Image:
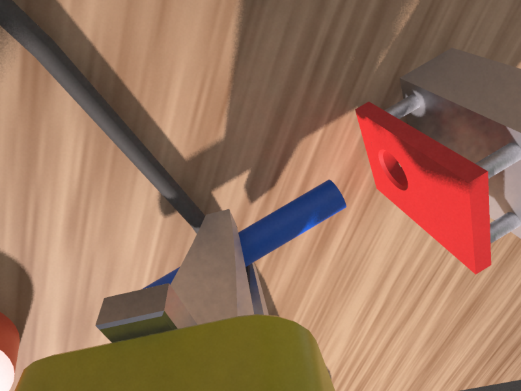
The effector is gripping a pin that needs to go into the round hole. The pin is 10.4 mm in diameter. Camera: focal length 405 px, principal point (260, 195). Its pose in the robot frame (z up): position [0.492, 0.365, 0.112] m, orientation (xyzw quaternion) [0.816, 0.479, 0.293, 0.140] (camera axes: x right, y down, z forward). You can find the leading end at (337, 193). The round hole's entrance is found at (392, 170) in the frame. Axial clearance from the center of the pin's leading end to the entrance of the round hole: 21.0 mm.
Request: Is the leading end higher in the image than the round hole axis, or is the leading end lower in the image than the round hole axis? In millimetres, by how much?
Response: 3 mm higher

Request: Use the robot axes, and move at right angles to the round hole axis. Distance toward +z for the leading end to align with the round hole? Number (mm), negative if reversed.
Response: -2

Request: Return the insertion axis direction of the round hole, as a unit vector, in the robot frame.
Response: [0.00, 1.00, 0.00]
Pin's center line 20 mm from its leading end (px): (282, 225)
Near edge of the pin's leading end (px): (340, 191)
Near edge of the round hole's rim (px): (399, 166)
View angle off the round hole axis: 70 deg

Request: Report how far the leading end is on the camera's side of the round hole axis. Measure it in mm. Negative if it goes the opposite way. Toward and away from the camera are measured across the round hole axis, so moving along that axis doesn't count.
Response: 5
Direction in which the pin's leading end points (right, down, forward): [0.86, -0.50, 0.05]

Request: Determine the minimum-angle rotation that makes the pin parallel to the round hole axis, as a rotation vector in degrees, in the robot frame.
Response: [0, 0, 0]

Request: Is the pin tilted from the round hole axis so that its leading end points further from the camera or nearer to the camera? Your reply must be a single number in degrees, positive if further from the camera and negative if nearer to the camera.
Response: 0

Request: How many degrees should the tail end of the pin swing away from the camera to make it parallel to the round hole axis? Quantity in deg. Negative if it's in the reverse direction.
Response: 0
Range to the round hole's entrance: 14.1 cm
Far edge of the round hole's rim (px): (386, 173)
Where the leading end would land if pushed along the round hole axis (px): (393, 160)
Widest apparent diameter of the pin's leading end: 33 px
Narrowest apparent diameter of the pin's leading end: 7 px
